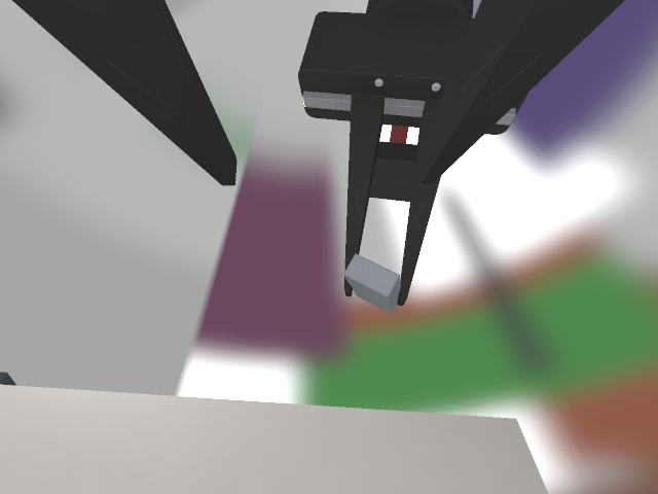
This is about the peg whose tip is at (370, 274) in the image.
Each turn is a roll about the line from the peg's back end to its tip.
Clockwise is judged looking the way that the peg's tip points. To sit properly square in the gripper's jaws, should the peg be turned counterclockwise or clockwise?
clockwise
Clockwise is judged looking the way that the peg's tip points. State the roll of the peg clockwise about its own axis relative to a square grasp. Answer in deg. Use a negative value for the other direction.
-19
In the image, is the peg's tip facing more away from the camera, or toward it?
toward
